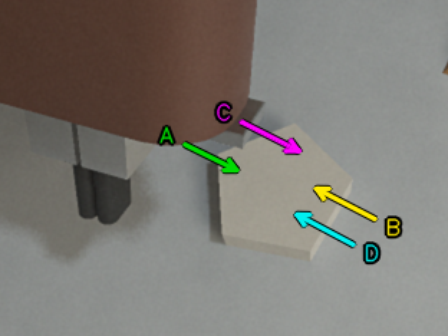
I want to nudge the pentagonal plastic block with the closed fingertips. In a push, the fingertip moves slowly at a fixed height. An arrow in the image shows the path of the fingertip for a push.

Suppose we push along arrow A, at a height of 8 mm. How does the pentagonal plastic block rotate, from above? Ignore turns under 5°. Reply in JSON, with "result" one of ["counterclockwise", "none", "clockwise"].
{"result": "none"}
